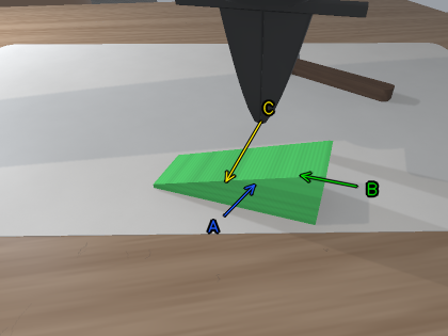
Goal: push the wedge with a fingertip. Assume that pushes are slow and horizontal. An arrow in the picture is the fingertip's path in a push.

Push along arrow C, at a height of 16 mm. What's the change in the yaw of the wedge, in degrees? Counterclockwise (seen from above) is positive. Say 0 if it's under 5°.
37
